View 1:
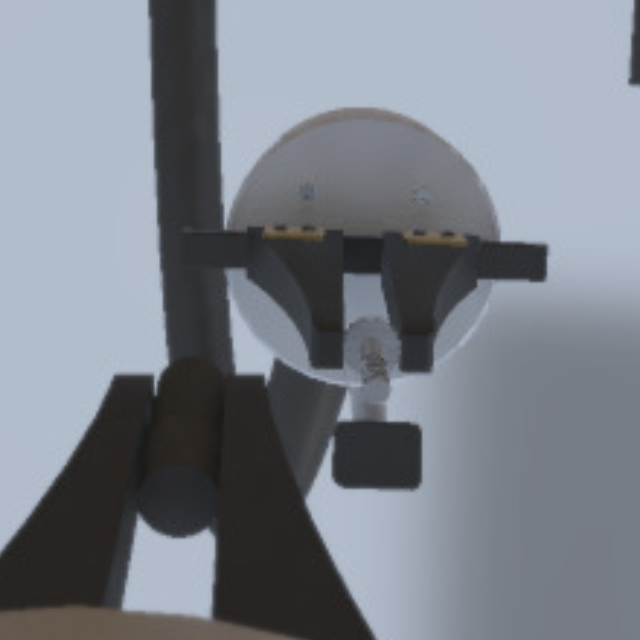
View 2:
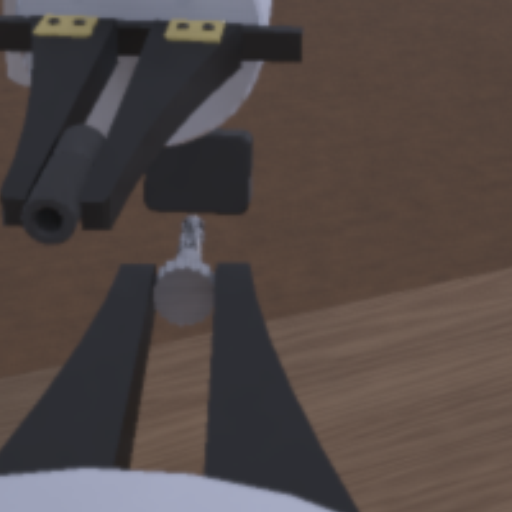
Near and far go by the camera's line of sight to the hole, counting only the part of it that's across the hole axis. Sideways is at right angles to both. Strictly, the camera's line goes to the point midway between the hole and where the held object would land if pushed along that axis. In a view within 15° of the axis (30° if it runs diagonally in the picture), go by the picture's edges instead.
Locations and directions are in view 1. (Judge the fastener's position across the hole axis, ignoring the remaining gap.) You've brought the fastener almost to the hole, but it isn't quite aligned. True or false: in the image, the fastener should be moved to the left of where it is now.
True
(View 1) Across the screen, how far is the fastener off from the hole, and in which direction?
32.0 mm to the right
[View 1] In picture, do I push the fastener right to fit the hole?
No
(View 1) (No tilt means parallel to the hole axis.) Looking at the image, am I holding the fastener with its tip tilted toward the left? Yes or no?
Yes
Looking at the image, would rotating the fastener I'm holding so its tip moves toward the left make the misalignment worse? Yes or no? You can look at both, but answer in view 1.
Yes
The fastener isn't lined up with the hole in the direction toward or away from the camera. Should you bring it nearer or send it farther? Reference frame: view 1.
Nearer
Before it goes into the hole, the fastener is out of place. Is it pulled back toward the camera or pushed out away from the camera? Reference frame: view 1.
Pushed out
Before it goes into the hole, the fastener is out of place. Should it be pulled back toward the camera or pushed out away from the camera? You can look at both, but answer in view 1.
Pulled back
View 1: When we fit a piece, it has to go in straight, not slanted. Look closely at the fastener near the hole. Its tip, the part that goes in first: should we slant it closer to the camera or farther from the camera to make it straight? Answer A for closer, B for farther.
B
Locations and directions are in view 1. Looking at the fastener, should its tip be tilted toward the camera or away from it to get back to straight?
away
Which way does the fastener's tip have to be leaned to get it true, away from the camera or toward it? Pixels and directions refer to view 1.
Away
